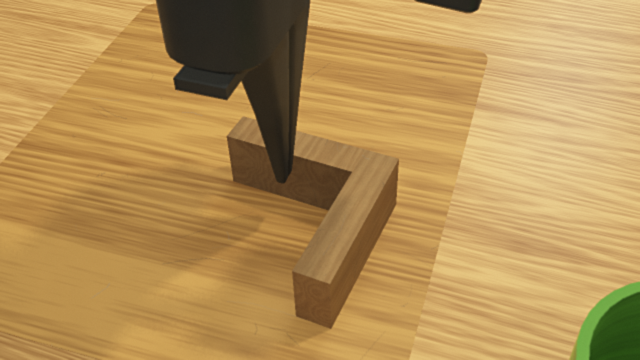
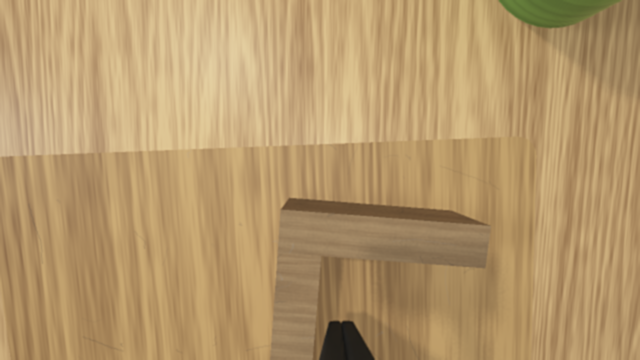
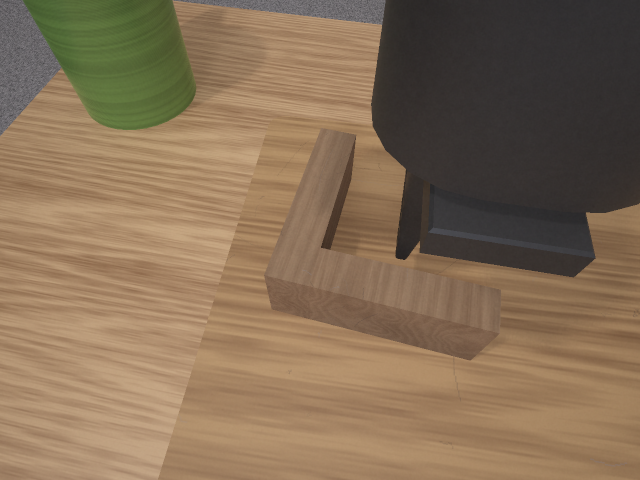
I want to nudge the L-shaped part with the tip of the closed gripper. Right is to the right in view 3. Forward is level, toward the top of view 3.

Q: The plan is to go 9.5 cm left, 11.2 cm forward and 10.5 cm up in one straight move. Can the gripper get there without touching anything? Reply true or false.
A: true
